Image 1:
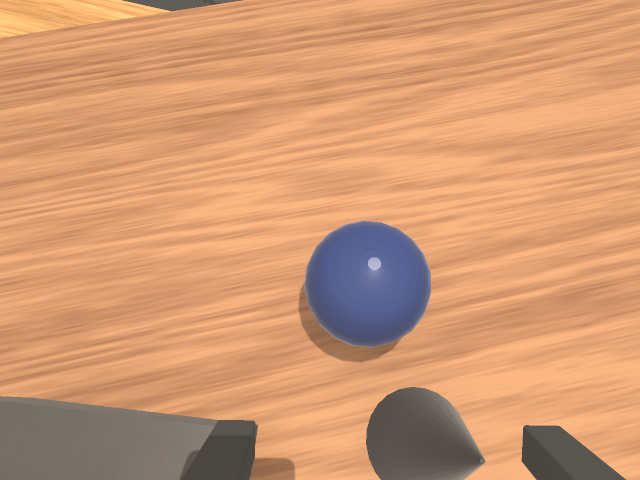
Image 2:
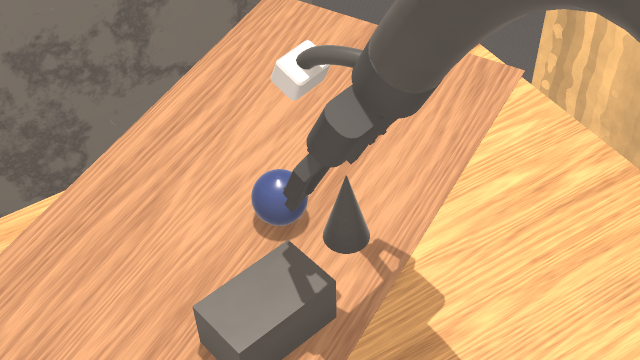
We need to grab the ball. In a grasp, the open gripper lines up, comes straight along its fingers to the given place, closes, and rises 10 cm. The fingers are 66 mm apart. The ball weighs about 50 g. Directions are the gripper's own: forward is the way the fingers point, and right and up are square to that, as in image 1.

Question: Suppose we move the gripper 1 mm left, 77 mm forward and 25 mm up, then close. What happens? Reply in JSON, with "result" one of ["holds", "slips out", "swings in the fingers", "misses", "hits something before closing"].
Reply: {"result": "holds"}
